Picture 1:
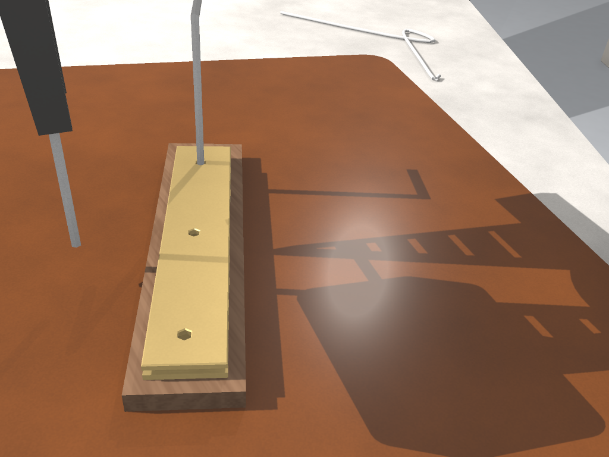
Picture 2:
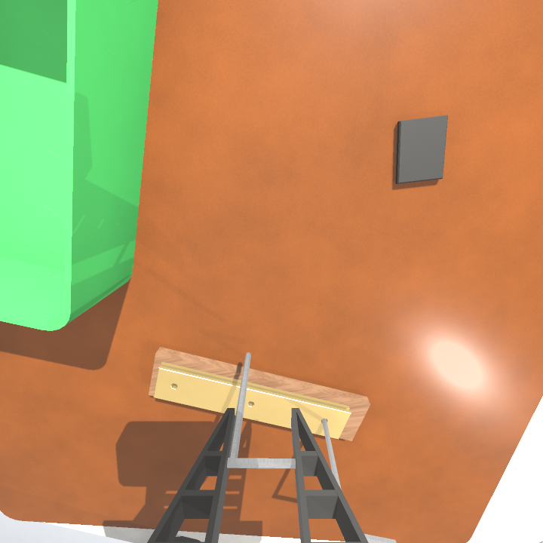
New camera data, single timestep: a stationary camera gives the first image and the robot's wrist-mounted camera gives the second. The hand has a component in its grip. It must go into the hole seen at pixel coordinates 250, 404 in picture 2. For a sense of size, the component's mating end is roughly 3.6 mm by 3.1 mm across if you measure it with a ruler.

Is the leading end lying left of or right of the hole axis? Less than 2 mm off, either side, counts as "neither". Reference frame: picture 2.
Left

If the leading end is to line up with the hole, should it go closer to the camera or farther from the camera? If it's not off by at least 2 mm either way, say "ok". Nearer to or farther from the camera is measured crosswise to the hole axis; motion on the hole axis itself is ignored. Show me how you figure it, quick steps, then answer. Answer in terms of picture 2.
Picture 2: leading end at (248, 354), hole at (250, 404)
Picture 1: leading end at (76, 245), hole at (194, 232)
Let g be the gap along the axis, d the offset away from picture 2's camera, and s the offset to the right in picture 2
s ≈ -5.6 mm
In picture 2 it looks -27.7 mm out along the axis: 0.7 g + 0.71 d + 0.01 s = -27.7
In picture 1 it looks -41.5 mm across the axis (right is positive): 1.0 d - 0.06 s = -41.5
Solving: g = 2.9 mm, d = -41.8 mm
Answer: Farther

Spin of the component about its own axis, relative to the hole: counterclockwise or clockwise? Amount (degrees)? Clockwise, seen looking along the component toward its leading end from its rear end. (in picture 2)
Can't tell exactly from this view: probably between 14 degrees clockwise and 28 degrees counterclockwise. A closer look or another angle would help.
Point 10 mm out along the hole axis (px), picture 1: (193, 210)
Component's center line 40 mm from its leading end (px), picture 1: (56, 145)
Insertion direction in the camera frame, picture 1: [-0.07, 0.80, 0.59]
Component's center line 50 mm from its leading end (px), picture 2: (238, 421)
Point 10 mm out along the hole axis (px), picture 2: (249, 416)
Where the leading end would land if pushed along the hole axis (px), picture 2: (248, 351)
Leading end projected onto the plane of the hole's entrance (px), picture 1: (77, 252)
